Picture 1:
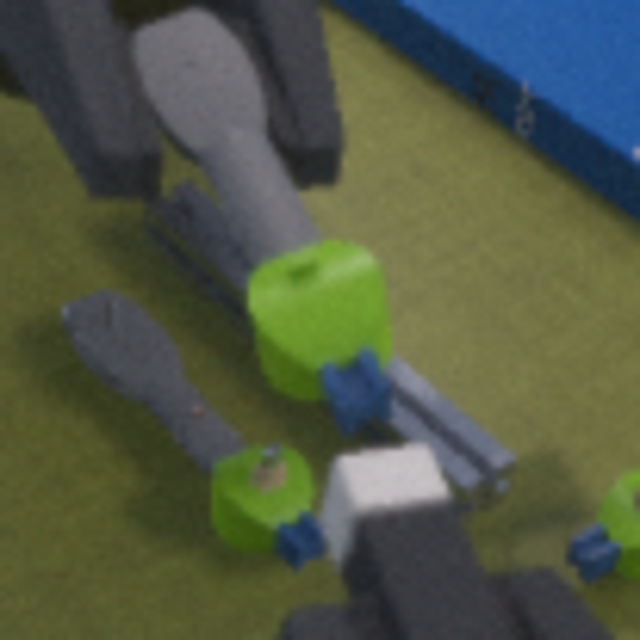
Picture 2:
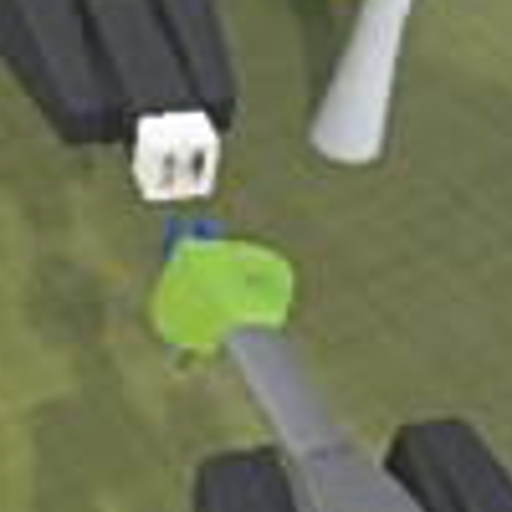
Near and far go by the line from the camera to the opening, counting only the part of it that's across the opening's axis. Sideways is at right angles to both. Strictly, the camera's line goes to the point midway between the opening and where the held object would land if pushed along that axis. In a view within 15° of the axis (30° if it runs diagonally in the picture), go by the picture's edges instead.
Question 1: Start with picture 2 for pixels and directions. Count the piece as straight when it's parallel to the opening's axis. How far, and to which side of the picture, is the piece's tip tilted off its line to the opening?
6° to the left
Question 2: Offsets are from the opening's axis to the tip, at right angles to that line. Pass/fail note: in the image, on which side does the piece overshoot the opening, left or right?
Left
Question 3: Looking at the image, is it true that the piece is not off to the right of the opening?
Yes
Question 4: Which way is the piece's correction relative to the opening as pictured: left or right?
Right
